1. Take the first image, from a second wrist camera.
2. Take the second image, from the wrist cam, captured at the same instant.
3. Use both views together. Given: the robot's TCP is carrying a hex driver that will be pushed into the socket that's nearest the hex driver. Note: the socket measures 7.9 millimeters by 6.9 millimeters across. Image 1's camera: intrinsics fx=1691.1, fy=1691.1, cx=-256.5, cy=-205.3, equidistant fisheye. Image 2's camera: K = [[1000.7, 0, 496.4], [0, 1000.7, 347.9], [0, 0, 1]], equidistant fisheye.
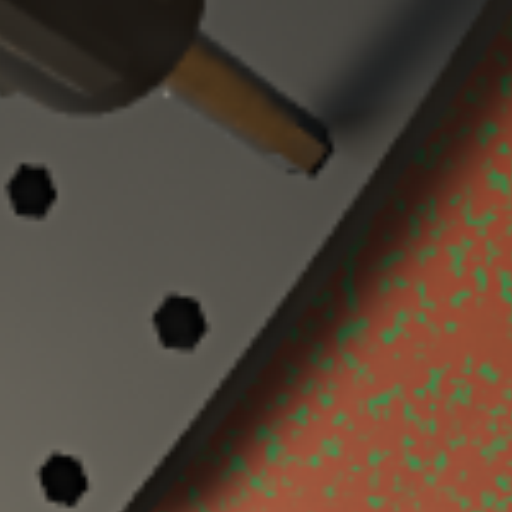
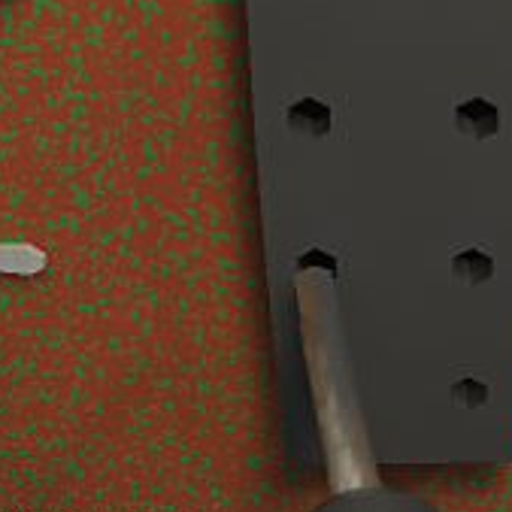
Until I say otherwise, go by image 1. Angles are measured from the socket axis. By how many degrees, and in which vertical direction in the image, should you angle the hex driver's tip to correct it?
19.3° up

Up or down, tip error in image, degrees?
Down 19.3°

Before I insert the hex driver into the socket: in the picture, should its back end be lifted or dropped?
Dropped
